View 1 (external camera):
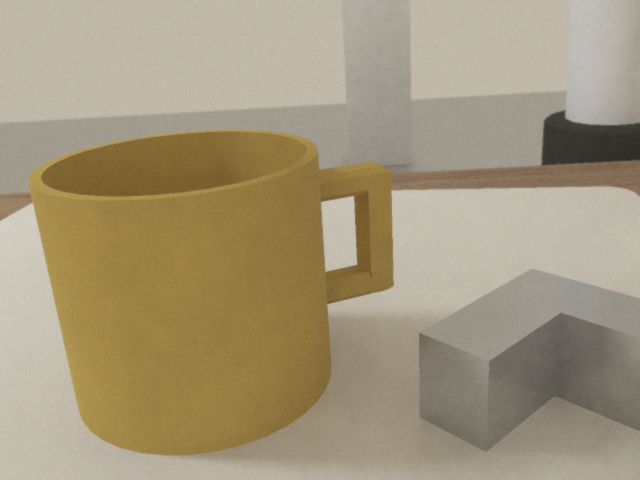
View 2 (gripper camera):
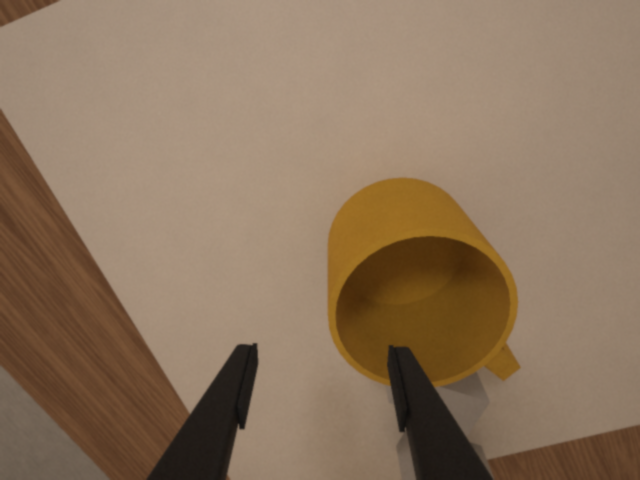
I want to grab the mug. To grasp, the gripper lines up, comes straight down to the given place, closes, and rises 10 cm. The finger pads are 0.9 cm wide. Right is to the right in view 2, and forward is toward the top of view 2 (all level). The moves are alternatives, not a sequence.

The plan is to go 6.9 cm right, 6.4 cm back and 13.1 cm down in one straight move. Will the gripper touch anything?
Yes

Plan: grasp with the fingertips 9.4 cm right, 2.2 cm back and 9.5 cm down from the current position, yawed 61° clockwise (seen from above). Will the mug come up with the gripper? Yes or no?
No

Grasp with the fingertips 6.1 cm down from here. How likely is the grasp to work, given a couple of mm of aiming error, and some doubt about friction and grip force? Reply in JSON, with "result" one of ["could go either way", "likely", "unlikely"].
{"result": "likely"}
